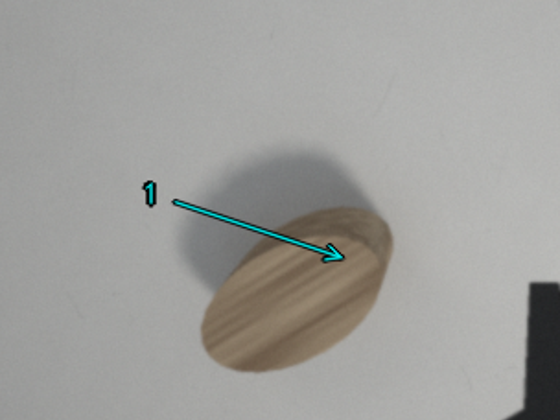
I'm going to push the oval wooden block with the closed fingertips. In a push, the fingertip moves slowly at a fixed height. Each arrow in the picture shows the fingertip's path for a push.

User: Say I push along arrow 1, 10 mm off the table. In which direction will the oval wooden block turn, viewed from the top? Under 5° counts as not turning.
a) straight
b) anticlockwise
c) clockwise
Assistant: c

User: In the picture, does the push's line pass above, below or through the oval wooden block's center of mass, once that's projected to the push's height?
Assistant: Above it

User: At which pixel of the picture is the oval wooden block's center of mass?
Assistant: [300, 287]

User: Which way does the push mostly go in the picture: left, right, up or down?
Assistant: right

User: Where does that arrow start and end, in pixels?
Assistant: From [175, 202] to [340, 257]
